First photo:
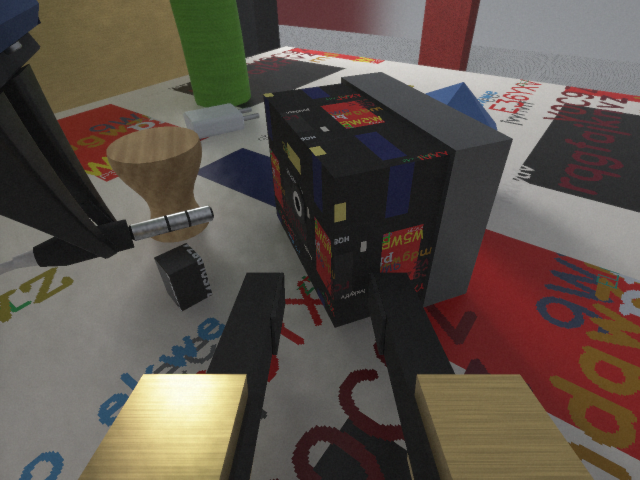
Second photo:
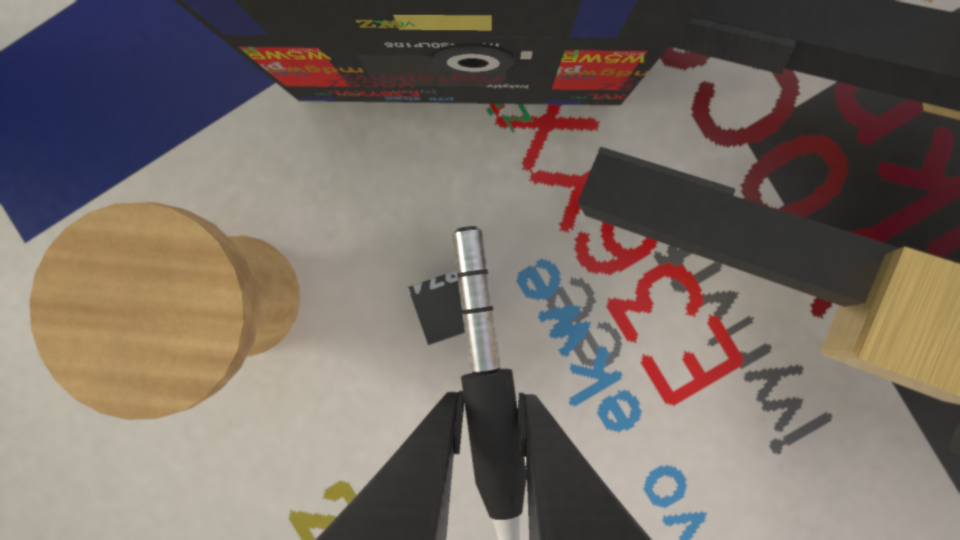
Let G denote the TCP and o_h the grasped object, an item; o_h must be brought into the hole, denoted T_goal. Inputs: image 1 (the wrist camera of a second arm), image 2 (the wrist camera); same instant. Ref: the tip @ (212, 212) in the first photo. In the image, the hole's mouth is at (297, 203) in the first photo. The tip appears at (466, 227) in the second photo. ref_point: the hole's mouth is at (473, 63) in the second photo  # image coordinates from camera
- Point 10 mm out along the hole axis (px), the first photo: (274, 209)
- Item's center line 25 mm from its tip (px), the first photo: (144, 229)
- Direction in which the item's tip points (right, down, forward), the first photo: [0.87, -0.28, 0.41]
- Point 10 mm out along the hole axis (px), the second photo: (472, 110)
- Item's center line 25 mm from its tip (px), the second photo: (483, 348)
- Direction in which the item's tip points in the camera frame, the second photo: [-0.14, -0.99, 0.03]
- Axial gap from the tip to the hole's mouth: 34.9 mm
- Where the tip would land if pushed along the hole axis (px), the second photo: (470, 55)
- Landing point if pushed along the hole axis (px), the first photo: (296, 194)
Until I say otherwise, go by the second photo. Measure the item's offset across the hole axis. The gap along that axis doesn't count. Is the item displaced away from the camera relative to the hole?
No
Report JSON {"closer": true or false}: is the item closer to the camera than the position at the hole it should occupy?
{"closer": true}
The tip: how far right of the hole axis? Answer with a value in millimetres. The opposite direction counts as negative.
-0.7
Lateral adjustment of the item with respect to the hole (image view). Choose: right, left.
Right
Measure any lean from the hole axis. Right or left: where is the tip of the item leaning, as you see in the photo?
left
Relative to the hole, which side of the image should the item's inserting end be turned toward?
Right
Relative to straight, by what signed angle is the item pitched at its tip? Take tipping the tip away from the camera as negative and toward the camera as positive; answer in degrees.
-3.7°
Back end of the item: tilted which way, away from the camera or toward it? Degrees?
Toward the camera, 3.7°
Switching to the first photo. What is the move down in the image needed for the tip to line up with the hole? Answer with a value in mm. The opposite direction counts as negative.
4.0
